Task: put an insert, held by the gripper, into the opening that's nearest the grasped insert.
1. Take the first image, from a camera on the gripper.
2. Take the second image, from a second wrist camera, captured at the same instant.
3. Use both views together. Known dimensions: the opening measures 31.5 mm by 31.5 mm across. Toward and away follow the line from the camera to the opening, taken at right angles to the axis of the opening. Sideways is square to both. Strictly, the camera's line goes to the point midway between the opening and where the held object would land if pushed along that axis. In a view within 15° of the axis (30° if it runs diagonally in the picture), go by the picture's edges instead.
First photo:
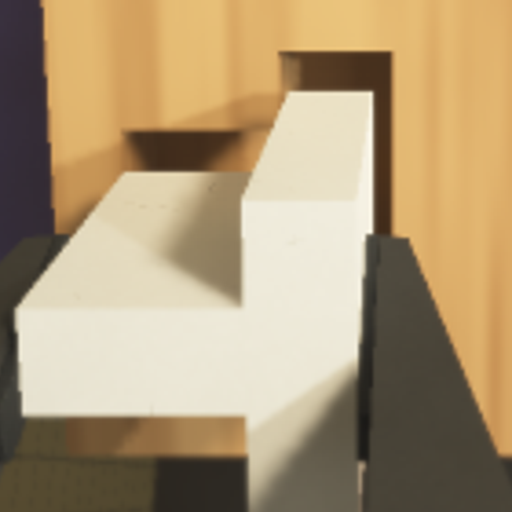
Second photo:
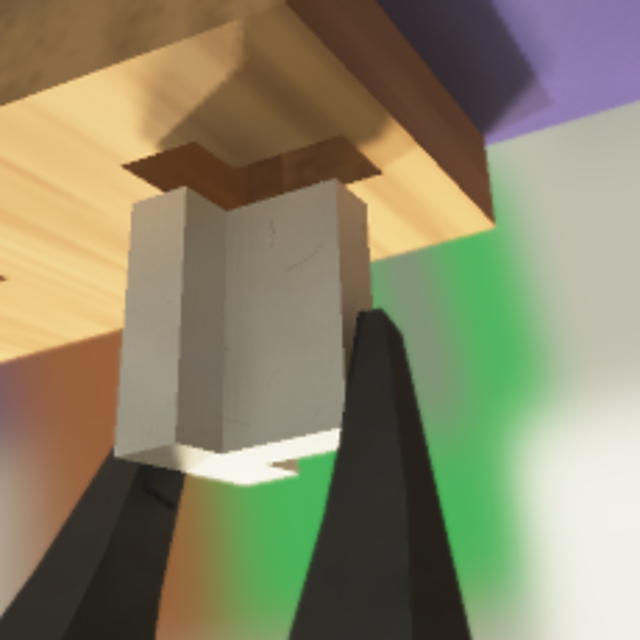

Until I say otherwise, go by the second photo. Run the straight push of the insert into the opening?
Yes. It's lined up and straight, so slide it straight in.
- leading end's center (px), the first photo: (249, 211)
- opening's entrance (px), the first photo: (258, 183)
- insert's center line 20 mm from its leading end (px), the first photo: (220, 283)
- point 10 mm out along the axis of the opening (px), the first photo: (246, 213)
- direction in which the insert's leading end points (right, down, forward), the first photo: [0.00, -0.17, 0.99]
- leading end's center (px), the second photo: (271, 215)
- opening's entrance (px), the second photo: (274, 182)
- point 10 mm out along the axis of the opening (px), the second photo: (274, 240)
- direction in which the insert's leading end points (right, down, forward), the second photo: [-0.12, -0.89, 0.44]
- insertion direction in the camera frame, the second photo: [-0.12, -0.89, 0.44]
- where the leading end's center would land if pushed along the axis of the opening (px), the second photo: (271, 179)
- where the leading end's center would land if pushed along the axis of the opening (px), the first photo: (257, 192)
